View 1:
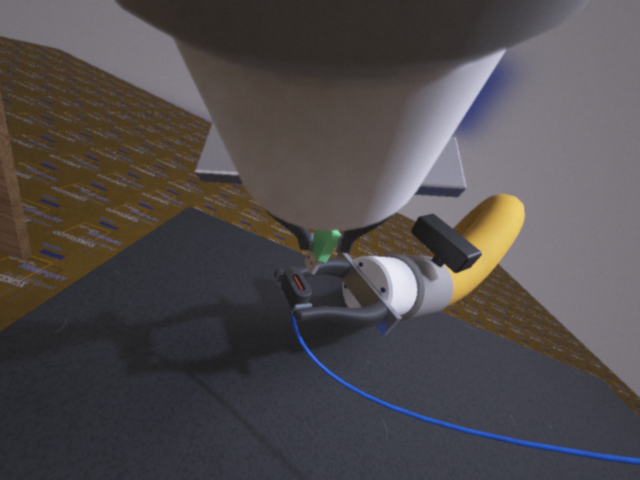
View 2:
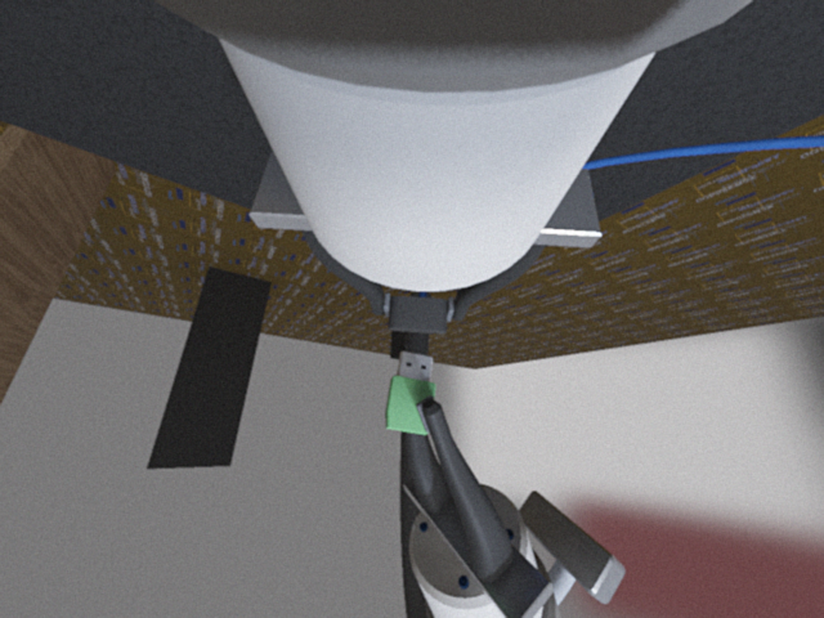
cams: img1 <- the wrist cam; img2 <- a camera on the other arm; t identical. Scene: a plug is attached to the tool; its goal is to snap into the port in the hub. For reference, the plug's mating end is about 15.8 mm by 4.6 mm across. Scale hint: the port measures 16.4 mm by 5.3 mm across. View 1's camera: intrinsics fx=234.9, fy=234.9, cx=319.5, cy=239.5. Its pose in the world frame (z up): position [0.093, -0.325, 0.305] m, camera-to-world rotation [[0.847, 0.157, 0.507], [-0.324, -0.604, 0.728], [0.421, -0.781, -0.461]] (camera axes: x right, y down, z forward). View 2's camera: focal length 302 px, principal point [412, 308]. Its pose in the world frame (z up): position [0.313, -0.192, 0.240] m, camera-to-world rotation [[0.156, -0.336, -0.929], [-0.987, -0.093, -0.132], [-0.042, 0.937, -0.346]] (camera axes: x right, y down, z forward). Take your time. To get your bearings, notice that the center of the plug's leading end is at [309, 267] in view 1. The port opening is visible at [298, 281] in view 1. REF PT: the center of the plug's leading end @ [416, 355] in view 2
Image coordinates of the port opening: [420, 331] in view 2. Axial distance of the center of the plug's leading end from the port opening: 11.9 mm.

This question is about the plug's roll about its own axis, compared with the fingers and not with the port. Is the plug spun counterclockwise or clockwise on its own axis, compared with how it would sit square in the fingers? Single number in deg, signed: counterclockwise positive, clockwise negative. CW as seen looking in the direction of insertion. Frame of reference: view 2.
24

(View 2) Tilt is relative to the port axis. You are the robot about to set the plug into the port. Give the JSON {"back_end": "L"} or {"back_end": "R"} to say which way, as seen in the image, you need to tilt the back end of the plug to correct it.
{"back_end": "R"}

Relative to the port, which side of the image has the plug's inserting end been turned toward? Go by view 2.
Right
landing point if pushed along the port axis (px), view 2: [418, 330]
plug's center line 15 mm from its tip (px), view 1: [318, 250]
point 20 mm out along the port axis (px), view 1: [304, 260]

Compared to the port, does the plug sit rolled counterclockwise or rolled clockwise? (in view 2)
clockwise

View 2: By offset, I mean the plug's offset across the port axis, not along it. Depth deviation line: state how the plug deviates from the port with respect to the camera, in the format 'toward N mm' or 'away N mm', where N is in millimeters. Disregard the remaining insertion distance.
toward 6 mm

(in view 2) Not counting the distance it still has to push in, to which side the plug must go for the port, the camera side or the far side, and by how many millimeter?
To the far side, 6 mm.
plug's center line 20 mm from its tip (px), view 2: [410, 398]
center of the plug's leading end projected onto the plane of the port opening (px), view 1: [305, 279]
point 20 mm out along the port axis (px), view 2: [417, 372]

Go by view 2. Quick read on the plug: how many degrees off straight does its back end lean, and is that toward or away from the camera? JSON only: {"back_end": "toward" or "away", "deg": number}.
{"back_end": "toward", "deg": 17}

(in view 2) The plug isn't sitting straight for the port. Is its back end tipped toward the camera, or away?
Toward
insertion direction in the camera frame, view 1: [-0.25, 0.80, 0.55]

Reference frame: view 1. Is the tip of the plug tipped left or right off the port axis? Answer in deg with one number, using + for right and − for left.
-11

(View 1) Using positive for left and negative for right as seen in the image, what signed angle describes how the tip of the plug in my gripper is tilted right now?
11°
